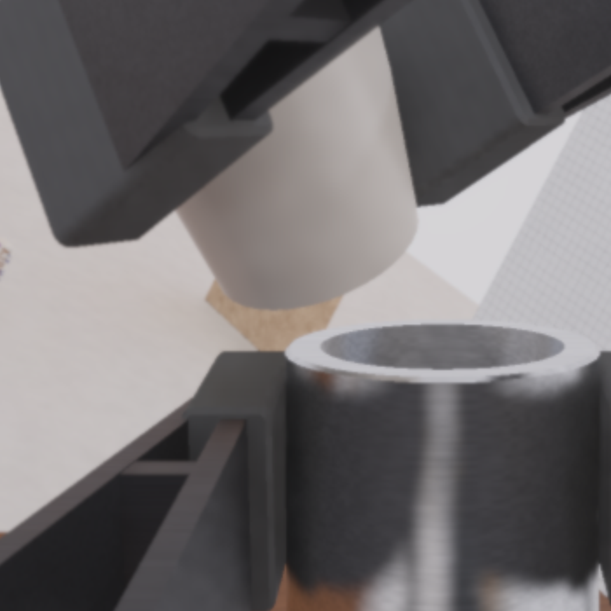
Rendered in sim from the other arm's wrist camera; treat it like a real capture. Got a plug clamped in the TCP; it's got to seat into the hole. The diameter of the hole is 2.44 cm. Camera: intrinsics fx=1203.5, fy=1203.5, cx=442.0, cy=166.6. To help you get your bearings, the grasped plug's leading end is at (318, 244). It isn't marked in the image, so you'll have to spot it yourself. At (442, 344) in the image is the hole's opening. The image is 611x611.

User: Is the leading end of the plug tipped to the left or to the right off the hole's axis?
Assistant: Right
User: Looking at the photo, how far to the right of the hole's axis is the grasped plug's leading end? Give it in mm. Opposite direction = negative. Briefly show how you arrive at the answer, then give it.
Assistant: Leading end at (318, 244), hole at (442, 344)
Gap along the axis ≈ 10.4 mm
Pushed straight in, it lands at (318, 351)
Its miss has a component of 124.1 px to the left
Scale that way ≈ 10.15 px/mm
Offset = 124.1 / 10.15 = 12.2 mm
Answer: -12.2
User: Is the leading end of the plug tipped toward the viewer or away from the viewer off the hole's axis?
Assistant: Away
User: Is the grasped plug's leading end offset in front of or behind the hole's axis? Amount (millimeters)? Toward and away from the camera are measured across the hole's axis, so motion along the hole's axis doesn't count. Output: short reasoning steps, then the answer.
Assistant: Leading end at (318, 244), hole at (442, 344)
Gap along the axis ≈ 10.4 mm
Pushed straight in, it lands at (318, 351)
Its miss has a component of 5.4 px toward the viewer
Scale that way ≈ 1.91 px/mm
Offset = 5.4 / 1.91 = 2.8 mm
Answer: 2.8 mm in front
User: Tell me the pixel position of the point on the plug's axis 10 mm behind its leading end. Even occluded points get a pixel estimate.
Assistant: (285, 157)
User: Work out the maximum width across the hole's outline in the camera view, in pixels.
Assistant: 245
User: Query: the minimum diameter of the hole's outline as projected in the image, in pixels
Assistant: 46
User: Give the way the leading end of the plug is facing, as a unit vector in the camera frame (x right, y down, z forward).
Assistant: [0.26, 0.84, 0.48]
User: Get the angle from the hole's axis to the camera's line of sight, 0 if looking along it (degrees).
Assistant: 79
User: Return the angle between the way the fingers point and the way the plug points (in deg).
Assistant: 61
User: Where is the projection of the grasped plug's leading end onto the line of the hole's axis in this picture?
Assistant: (442, 240)
